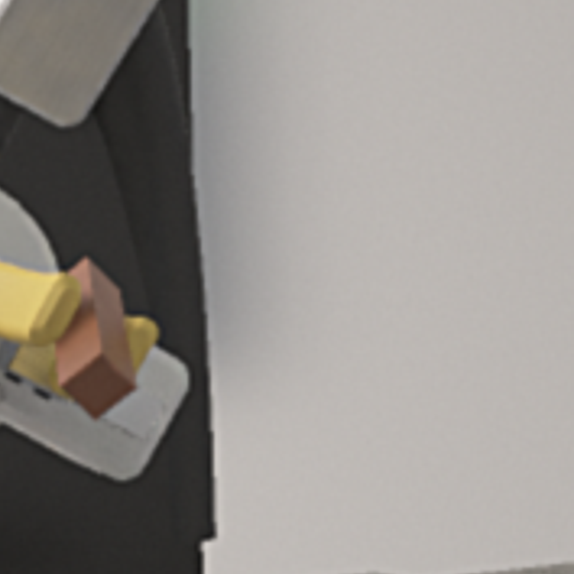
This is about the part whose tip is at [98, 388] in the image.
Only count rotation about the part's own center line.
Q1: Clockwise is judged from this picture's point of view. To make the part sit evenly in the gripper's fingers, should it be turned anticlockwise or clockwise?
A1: Anticlockwise

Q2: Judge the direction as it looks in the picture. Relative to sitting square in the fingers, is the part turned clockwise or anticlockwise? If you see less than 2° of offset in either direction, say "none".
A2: Clockwise

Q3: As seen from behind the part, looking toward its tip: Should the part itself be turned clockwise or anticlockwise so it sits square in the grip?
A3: Clockwise
